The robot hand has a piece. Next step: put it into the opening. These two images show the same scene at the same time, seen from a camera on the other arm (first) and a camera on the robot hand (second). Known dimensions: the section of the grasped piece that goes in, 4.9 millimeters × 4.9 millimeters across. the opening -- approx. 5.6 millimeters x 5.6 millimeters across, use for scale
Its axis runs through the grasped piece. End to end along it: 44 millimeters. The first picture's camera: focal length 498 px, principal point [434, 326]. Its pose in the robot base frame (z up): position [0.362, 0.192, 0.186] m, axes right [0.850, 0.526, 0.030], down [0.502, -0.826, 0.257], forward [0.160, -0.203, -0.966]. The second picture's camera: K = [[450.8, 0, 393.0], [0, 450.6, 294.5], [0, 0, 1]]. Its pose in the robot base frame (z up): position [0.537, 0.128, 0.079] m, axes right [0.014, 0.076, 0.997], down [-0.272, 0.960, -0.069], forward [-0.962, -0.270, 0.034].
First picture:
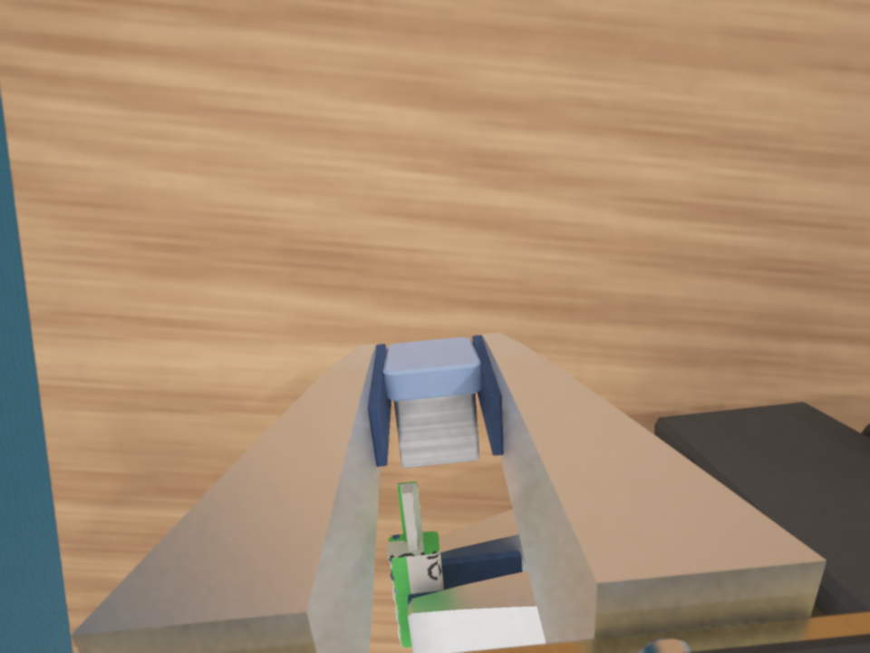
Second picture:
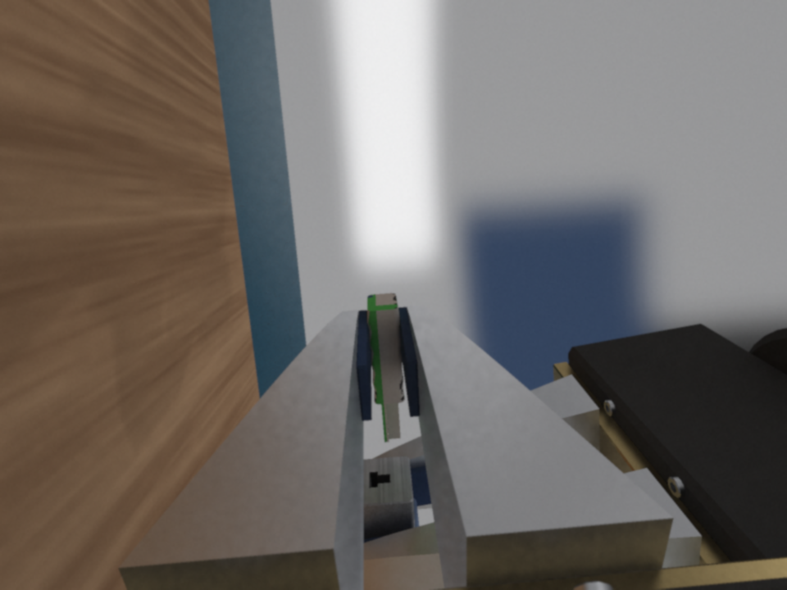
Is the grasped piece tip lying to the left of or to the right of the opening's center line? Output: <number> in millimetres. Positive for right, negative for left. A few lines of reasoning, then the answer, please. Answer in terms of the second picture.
Tip at [392, 436], opening at [379, 479]
Gap along the axis ≈ 7.8 mm
Pushed straight in, it lands at [393, 457]
Its miss has a component of 15.9 px right
Scale that way ≈ 3.36 px/mm
Offset = 15.9 / 3.36 = 4.7 mm
=> 4.7
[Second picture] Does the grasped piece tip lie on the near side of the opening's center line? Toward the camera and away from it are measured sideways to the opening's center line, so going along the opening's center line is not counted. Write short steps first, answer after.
The second picture: tip at [392, 436], opening at [379, 479]
The first picture: tip at [407, 487], opening at [438, 445]
Let g be the gap along the axis, d the offset away from the second picture's camera, and s the offset to the right in the second picture
s ≈ 4.7 mm
In the second picture it looks 11.4 mm out along the axis: 0.73 g + 0.68 d - 0.02 s = 11.4
In the first picture it looks -8.5 mm across the axis (right is positive): -1.0 d - 0.02 s = -8.5
Solving: g = 7.9 mm, d = 8.4 mm
=> no
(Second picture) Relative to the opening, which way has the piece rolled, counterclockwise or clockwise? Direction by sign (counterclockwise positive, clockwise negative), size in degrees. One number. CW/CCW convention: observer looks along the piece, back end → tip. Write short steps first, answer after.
Across its tip, its midline runs from [384, 437] to [400, 435]
Matched to the opening, that would run from [384, 437] to [400, 436]
So it's rolled about 1° counterclockwise
=> 1
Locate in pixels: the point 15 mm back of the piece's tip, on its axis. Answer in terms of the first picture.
[413, 540]
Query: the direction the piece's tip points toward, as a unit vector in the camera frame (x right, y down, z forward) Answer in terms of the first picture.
[-0.09, -0.96, -0.27]
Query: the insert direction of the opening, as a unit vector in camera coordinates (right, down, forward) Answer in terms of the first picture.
[-0.08, -0.96, -0.27]
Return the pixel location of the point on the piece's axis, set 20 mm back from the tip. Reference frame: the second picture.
[388, 379]
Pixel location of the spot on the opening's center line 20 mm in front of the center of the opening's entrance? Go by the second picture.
[374, 421]
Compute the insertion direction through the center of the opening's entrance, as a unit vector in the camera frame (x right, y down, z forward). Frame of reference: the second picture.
[0.06, 0.93, 0.36]
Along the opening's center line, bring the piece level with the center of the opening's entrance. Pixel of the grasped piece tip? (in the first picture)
[403, 458]
